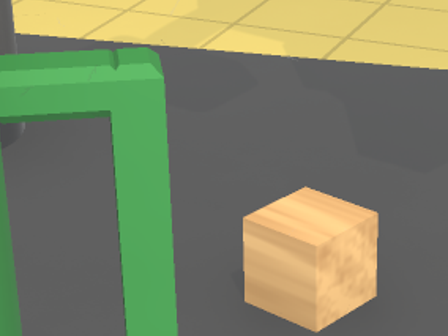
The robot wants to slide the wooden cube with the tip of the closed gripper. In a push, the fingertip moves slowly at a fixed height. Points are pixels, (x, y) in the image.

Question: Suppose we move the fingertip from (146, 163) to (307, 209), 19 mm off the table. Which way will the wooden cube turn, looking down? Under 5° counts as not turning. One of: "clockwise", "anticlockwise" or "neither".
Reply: clockwise
